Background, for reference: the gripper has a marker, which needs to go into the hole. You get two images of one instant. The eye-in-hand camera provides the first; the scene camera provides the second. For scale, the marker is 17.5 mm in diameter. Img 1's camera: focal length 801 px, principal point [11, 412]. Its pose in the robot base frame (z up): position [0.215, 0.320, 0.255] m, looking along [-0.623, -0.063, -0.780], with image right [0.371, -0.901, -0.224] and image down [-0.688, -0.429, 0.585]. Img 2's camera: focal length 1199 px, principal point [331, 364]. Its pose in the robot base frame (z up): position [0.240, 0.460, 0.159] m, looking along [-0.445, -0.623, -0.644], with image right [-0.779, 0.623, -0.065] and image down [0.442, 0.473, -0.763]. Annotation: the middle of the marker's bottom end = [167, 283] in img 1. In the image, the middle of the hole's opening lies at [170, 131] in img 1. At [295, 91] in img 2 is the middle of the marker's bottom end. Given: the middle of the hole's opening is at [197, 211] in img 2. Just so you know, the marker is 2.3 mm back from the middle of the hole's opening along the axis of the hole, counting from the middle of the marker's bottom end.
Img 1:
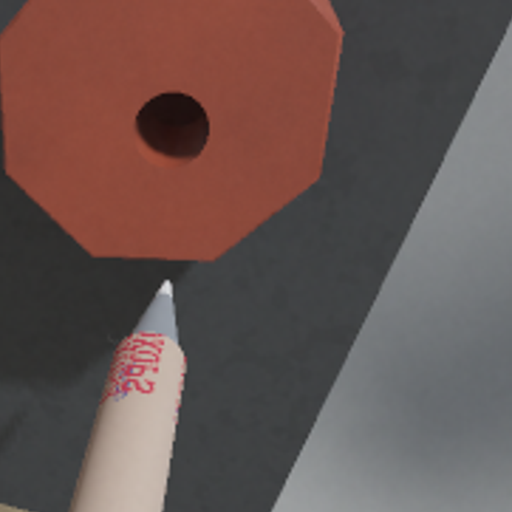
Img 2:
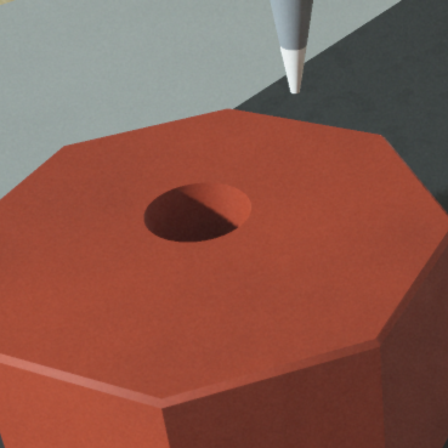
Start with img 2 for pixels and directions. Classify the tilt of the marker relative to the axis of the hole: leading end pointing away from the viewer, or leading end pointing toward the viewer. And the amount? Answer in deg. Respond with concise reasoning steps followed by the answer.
Leading end at [295, 91]
10 mm back along its center line: [293, 44]
If it were straight, that would be at [291, 44]
The difference has a component of 0.3 px away from the viewer
At about 2.28 px/mm, that's 0.3 / 2.28 = 0.1 mm
Its rear end leans asin(0.1 / 10) = 1° that way, so its leading end points toward the viewer
Final answer: 1° toward

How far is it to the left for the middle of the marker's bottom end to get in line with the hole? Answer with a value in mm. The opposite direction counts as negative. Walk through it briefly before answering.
Leading end at [295, 91], hole at [197, 211]
Gap along the axis ≈ 2.3 mm
Pushed straight in, it lands at [296, 102]
Its miss has a component of 111.0 px to the right
Scale that way ≈ 5.33 px/mm
Offset = 111.0 / 5.33 = 20.8 mm
Final answer: 20.8

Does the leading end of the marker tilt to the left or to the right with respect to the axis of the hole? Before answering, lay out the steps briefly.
Leading end at [295, 91]
10 mm back along its center line: [293, 44]
If it were straight, that would be at [291, 44]
The difference has a component of 2.5 px to the right
At about 5.17 px/mm, that's 2.5 / 5.17 = 0.5 mm
Its rear end leans asin(0.5 / 10) = 3° that way, so its leading end points to the left
Final answer: Left

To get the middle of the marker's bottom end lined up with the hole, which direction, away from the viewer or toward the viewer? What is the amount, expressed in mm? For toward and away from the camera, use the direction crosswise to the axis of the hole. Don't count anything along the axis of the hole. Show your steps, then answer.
Img 2: leading end at [295, 91], hole at [197, 211]
Img 1: leading end at [167, 283], hole at [170, 131]
Let g be the gap along the axis, d the offset away from img 2's camera, and s the offset to the right in img 2
s ≈ 20.8 mm
In img 2 it looks 20.5 mm out along the axis: 0.85 g + 0.53 d - 0.03 s = 20.5
In img 1 it looks 8.2 mm across the axis (right is positive): 0.66 d - 0.75 s = 8.2
Solving: g = 2.4 mm, d = 36.1 mm
Final answer: 36.1 mm toward
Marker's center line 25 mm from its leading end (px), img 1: [156, 330]
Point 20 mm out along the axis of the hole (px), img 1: [165, 157]
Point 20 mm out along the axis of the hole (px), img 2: [181, 109]
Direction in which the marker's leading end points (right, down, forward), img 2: [0.02, 0.78, 0.63]
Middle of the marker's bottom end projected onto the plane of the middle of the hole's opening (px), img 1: [167, 279]

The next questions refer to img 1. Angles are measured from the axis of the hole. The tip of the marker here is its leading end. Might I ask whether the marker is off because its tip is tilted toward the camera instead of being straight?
Yes

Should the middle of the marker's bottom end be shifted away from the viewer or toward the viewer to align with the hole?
Toward

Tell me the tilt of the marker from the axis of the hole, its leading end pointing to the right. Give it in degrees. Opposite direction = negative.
2
